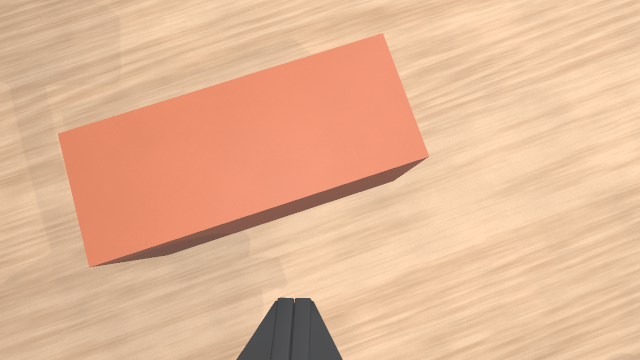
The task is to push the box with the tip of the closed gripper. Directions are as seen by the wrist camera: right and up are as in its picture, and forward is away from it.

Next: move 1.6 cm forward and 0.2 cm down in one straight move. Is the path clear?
Yes.

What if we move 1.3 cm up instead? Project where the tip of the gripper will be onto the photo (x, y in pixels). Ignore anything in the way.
(294, 271)

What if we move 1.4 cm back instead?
(291, 316)

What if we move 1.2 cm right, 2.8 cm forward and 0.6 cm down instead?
(324, 295)

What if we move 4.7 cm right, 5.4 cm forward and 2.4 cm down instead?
(387, 313)
